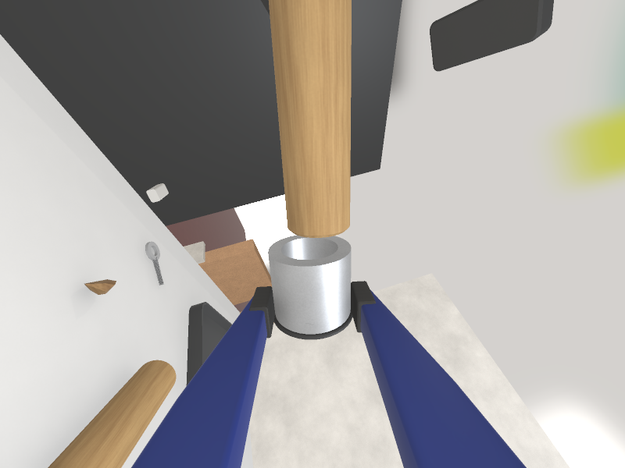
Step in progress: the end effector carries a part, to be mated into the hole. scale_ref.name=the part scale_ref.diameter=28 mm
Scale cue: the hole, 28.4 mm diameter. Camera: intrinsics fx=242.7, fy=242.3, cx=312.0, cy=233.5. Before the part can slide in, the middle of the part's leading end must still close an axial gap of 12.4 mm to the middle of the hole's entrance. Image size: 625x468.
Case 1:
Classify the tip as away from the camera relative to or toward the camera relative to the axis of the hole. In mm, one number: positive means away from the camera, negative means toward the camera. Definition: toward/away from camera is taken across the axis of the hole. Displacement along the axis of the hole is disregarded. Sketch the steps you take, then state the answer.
Tip at [318, 228], hole at [309, 247]
Gap along the axis ≈ 12.4 mm
Pushed straight in, it lands at [319, 253]
Its miss has a component of 6.2 px toward the camera
Scale that way ≈ 0.82 px/mm
Offset = 6.2 / 0.82 = 7.6 mm
So: -7.6
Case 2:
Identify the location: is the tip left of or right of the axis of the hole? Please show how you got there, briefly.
Tip at [318, 228], hole at [309, 247]
Gap along the axis ≈ 12.4 mm
Pushed straight in, it lands at [319, 253]
Its miss has a component of 9.8 px right
Scale that way ≈ 2.06 px/mm
Offset = 9.8 / 2.06 = 4.8 mm
So: right
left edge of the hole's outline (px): [281, 248]
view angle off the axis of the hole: 67°
